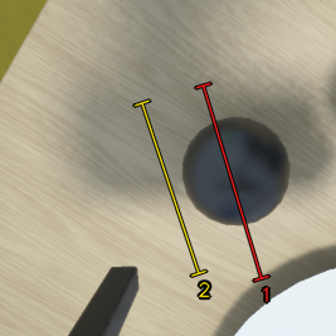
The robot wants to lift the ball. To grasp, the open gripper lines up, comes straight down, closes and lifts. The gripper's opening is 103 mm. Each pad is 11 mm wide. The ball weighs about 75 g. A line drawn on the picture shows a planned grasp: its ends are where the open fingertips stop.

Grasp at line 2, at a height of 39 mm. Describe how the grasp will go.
The fingers miss it, and close on air.
